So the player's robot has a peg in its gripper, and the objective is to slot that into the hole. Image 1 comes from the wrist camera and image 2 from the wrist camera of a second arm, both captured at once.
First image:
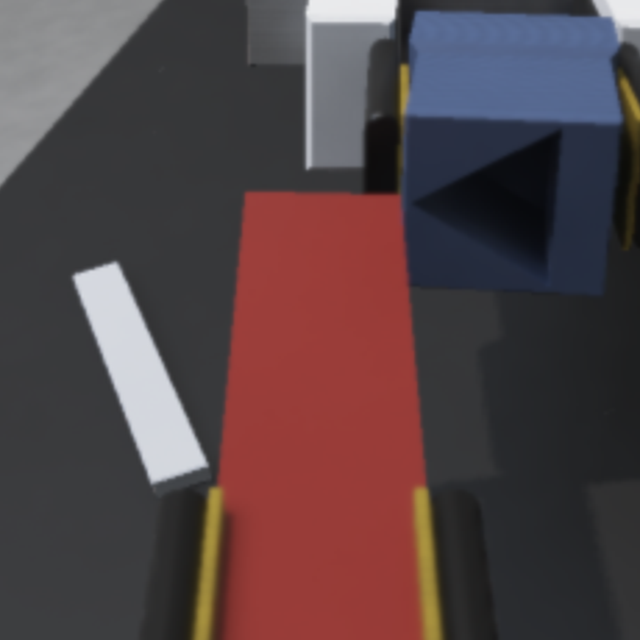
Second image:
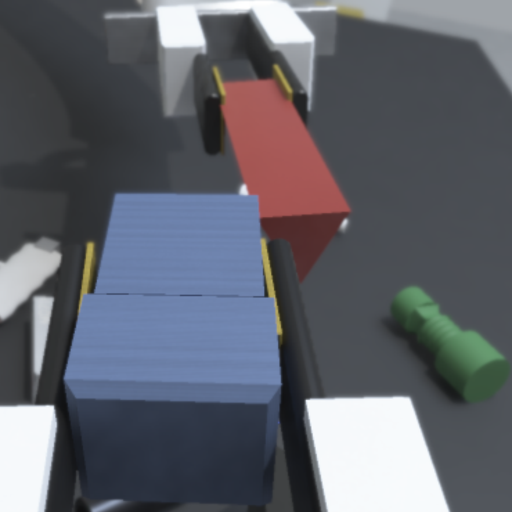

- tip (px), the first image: [321, 233]
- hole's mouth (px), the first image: [506, 207]
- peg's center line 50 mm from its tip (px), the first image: [321, 435]
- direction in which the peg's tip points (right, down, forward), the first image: [0.00, -0.58, 0.81]
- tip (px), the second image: [302, 238]
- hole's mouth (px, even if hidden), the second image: [187, 242]
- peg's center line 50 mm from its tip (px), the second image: [267, 150]
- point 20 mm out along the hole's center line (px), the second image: [190, 192]
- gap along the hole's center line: 6 mm
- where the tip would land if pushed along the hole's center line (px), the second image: [304, 254]
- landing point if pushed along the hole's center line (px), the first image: [326, 218]
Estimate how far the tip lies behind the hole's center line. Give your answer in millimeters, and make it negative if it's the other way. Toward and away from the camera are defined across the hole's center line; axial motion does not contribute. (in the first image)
6
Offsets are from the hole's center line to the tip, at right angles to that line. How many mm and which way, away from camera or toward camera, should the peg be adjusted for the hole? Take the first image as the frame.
6 mm toward the camera.
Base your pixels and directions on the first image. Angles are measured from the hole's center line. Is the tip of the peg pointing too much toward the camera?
Yes
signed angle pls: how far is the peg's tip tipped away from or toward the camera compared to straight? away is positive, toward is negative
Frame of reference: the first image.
-6°
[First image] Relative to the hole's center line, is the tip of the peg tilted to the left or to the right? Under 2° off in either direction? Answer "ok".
left
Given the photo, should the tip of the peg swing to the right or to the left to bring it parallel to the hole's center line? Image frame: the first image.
right
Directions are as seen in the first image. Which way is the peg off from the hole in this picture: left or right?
left
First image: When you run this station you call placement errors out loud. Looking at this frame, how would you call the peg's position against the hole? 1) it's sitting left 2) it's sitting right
1
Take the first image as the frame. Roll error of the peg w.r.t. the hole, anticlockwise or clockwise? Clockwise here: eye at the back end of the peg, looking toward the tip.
clockwise
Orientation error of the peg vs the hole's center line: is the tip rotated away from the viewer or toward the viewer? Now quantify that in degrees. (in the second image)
toward, 6°
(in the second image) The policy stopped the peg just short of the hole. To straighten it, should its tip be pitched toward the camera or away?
Its tip should be pitched away from the camera.
